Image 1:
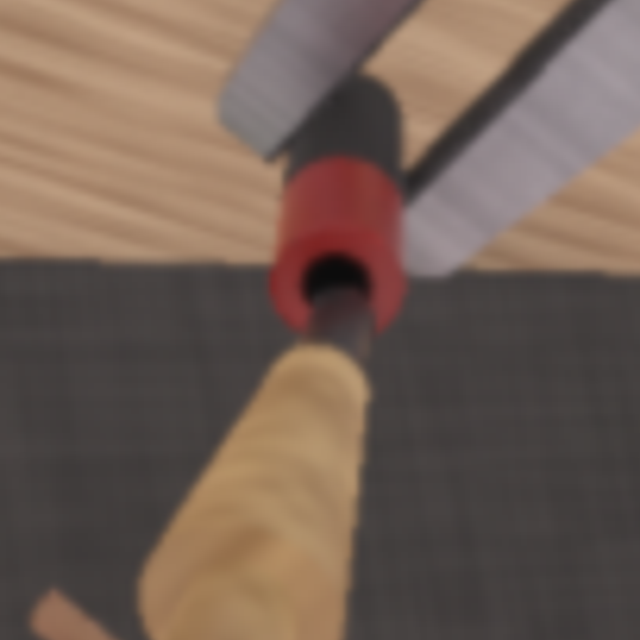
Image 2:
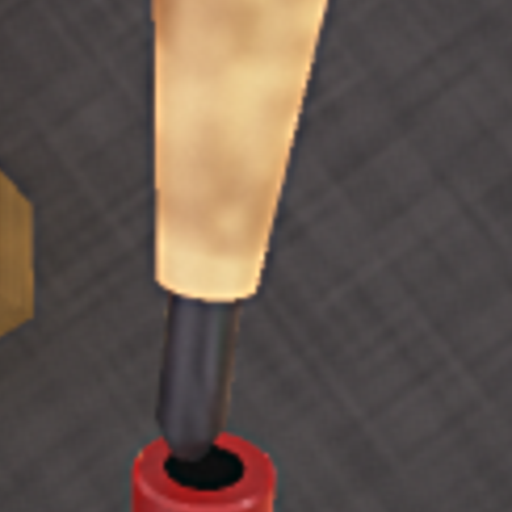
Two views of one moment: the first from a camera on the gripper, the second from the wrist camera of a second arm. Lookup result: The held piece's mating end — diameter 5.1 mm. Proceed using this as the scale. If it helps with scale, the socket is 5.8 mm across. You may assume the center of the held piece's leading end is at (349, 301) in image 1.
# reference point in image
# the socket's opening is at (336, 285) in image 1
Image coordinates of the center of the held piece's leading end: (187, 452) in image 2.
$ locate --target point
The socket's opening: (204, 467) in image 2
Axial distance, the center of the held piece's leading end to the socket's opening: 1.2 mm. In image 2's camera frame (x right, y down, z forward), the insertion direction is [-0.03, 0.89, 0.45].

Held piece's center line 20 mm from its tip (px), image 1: (300, 439)
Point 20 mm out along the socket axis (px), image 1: (329, 402)
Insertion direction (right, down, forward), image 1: [0.13, -0.32, 0.94]
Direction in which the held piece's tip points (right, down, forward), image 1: [0.27, -0.39, 0.88]
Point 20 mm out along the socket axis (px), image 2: (217, 217)
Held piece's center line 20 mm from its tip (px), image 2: (217, 184)
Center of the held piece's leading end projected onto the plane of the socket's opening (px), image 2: (186, 466)
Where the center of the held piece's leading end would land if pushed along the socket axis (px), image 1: (349, 295)
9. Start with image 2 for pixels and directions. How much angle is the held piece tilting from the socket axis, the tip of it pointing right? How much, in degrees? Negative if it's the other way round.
-3.5
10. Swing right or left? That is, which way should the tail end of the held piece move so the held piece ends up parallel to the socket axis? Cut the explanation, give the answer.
Left
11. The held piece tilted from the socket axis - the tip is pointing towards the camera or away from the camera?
Towards
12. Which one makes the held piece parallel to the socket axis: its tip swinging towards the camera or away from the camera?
Away
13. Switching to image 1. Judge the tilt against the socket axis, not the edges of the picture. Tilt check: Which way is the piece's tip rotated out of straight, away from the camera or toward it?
The tip is rotated 5.3° toward the camera.
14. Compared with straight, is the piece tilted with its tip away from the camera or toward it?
It's tilted with its tip toward the camera.
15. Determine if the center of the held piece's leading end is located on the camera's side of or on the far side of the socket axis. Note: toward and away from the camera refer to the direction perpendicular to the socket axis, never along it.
Far side
